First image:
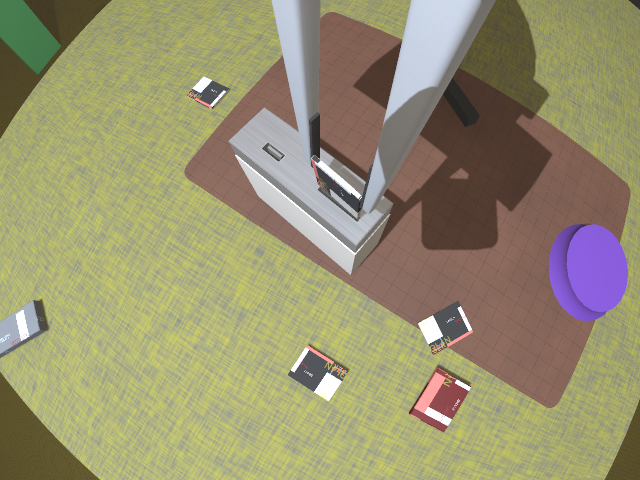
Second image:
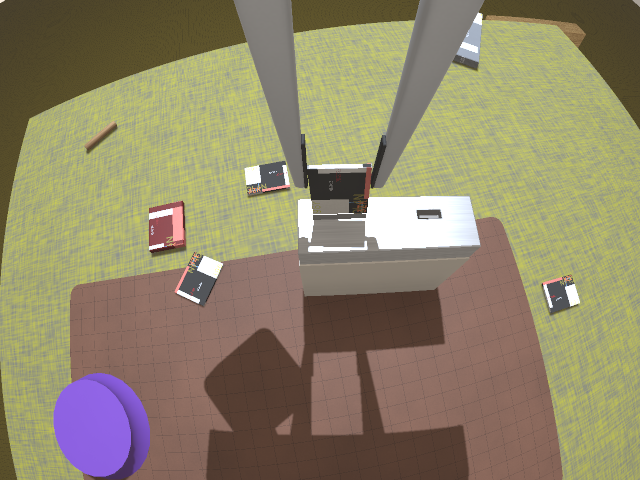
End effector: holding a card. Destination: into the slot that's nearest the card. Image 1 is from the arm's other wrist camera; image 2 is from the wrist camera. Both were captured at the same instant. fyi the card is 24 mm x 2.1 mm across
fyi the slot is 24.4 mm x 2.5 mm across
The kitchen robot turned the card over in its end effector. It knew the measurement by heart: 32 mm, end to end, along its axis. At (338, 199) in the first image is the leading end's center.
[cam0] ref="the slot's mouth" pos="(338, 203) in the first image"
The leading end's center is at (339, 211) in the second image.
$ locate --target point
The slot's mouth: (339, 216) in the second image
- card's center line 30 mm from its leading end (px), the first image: (336, 178)
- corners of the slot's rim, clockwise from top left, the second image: (312, 215), (365, 213), (366, 218), (312, 220)
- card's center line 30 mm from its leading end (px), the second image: (339, 169)
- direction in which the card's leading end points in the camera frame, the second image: [0.05, 0.46, 0.88]
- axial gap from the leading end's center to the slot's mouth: 5.0 mm
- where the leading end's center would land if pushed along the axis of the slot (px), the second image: (339, 216)
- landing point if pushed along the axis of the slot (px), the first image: (338, 203)
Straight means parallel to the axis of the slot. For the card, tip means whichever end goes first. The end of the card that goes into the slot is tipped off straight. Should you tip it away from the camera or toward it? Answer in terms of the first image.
toward
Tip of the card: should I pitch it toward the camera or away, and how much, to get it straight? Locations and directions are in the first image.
Toward, 5.9°
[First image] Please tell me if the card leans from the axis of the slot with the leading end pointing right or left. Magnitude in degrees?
right, 1.5°
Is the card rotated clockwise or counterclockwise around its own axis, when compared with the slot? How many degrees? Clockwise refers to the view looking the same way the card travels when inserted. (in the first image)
clockwise, 2.1°
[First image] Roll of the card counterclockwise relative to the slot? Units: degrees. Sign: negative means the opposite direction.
-2.1
